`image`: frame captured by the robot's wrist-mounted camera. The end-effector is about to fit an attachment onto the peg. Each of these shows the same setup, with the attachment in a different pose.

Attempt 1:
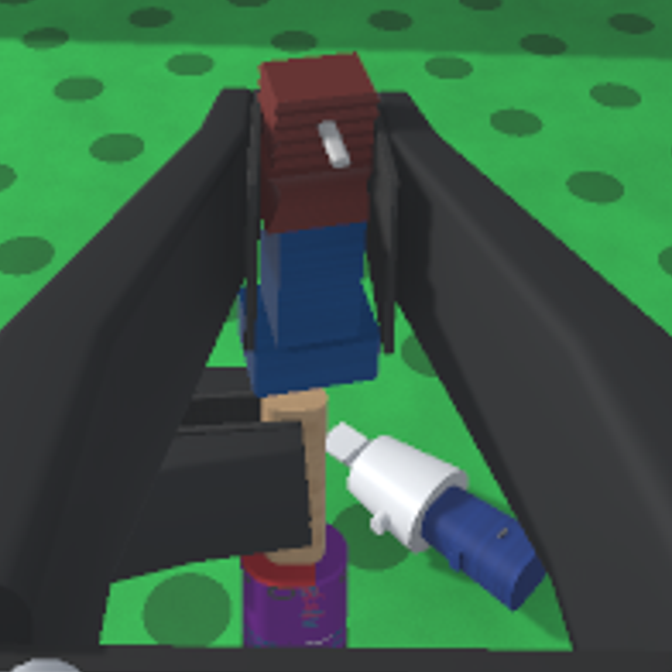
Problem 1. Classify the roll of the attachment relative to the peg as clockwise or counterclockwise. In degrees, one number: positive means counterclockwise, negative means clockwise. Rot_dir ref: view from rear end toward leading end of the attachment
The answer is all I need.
13
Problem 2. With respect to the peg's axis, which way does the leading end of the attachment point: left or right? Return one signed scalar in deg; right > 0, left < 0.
-1
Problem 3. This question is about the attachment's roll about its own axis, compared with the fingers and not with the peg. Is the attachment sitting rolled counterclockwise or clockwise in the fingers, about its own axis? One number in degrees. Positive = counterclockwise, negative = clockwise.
13
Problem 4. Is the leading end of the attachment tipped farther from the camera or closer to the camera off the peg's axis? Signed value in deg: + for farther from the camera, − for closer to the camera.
5

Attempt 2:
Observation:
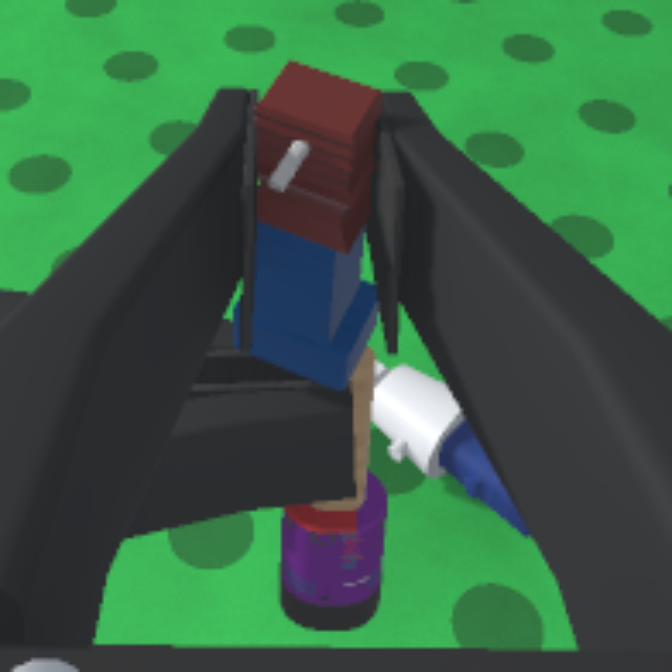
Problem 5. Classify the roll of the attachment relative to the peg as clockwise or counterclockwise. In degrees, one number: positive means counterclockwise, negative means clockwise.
-25
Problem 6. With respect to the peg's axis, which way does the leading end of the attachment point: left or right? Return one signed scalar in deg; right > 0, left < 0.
-1
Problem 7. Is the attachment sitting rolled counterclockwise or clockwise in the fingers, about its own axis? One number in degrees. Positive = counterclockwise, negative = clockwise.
-25
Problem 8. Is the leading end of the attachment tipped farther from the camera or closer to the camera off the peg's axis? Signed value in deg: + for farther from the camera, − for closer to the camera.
9

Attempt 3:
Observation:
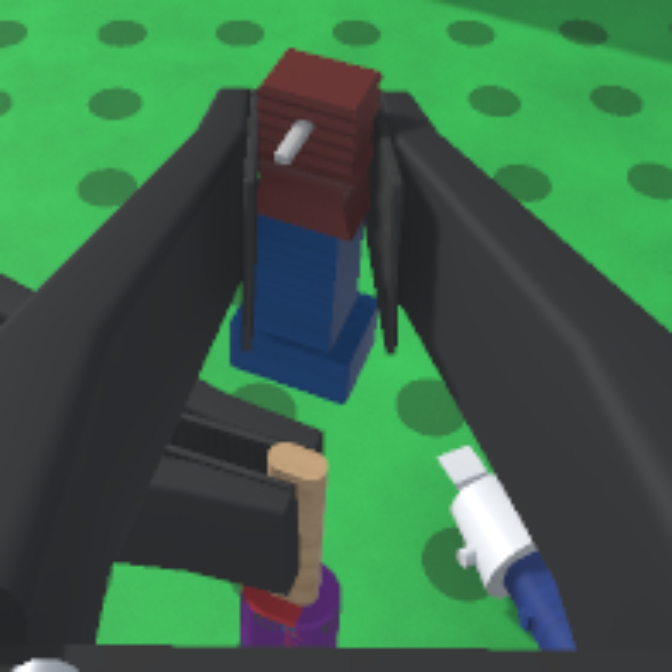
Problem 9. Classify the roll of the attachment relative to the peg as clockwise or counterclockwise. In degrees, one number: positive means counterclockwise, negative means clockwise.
0
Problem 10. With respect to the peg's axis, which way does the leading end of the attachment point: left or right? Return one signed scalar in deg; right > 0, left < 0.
0
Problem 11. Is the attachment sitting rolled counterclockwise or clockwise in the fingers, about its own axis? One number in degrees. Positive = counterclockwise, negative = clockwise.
-22
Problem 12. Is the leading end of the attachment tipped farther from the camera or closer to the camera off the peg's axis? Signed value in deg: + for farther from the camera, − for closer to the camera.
0

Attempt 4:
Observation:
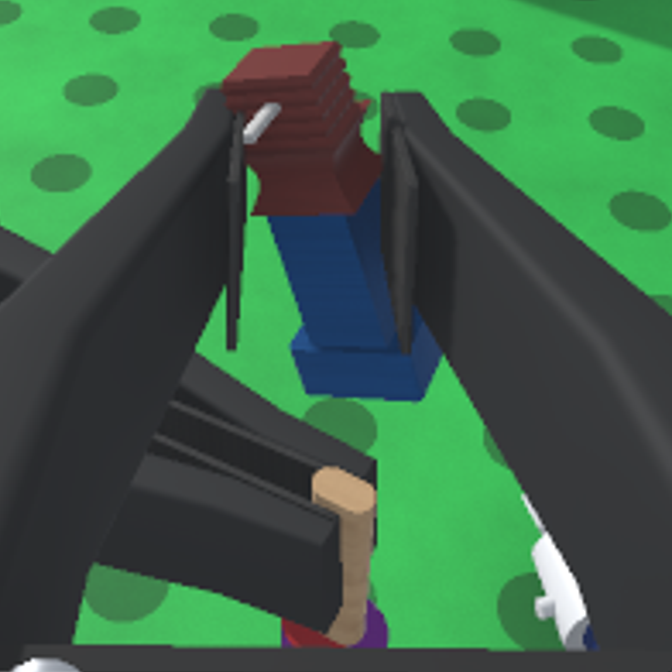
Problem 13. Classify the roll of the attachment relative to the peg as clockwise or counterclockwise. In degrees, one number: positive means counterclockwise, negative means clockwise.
6
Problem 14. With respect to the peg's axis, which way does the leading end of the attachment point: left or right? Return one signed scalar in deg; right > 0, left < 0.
19
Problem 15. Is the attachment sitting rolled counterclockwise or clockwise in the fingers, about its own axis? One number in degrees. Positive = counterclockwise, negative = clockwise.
-25
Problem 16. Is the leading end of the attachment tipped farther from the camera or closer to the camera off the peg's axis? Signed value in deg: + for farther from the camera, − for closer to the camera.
-8

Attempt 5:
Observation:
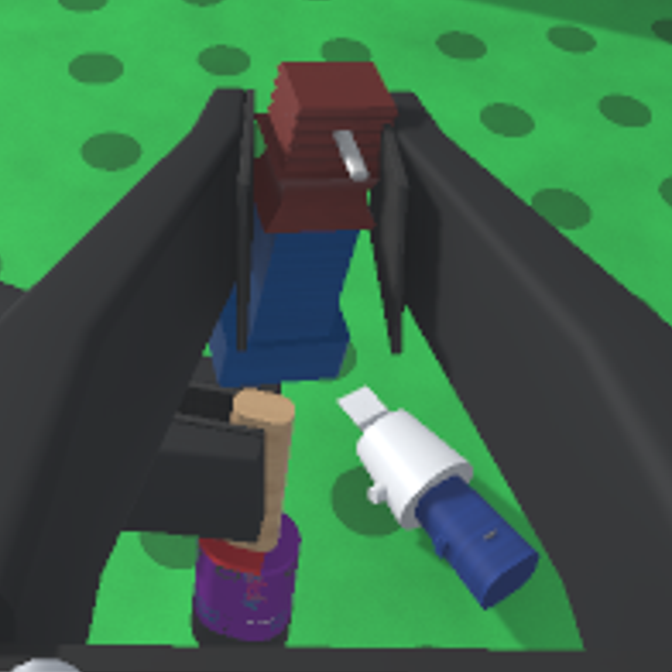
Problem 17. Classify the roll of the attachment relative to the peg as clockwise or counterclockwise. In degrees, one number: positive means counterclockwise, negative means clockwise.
27
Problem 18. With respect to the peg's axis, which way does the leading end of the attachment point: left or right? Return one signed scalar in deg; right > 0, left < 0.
-6
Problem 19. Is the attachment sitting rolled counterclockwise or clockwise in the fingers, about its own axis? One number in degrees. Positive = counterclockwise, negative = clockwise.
14
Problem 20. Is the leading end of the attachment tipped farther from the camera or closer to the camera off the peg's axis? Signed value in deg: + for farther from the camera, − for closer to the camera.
1

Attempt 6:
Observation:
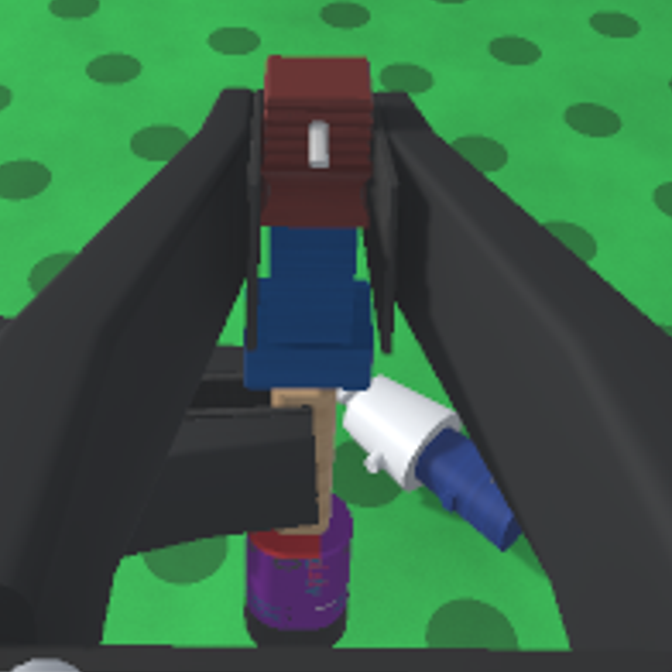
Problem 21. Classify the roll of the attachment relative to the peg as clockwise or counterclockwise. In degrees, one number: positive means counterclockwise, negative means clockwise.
0
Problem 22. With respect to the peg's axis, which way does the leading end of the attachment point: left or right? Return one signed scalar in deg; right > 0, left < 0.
0
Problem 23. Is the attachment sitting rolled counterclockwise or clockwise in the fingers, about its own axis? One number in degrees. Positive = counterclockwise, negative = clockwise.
0
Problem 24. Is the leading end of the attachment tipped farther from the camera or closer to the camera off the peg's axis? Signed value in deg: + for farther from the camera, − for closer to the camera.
0
